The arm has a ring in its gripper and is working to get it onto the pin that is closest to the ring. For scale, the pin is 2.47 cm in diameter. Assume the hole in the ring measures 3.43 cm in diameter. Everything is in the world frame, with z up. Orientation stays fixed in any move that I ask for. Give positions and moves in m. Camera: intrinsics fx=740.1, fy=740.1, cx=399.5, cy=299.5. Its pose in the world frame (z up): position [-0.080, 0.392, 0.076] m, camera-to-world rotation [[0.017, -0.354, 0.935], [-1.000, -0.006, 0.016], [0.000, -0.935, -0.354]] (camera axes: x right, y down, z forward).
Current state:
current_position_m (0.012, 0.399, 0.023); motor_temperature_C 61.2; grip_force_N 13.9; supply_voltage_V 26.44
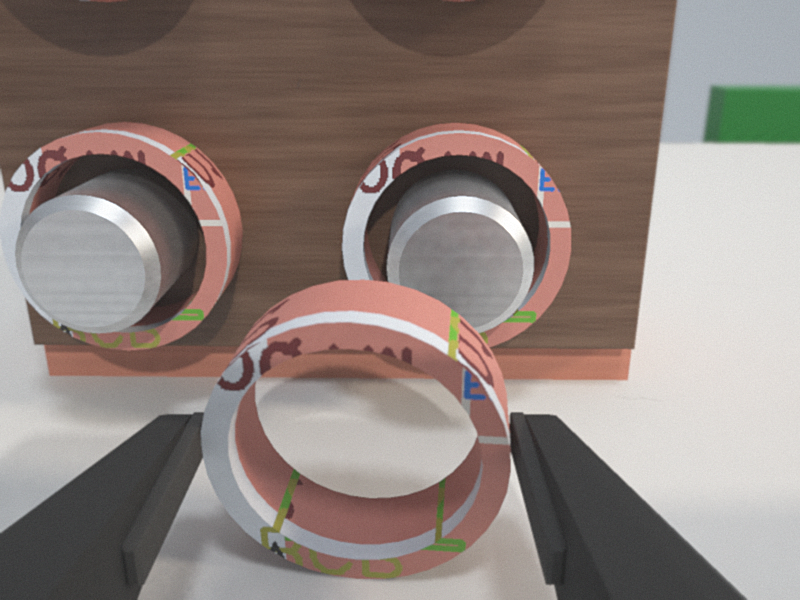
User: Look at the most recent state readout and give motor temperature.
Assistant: 61.2 C
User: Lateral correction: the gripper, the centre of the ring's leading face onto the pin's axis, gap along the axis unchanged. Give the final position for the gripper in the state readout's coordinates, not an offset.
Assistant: (0.012, 0.384, 0.038)
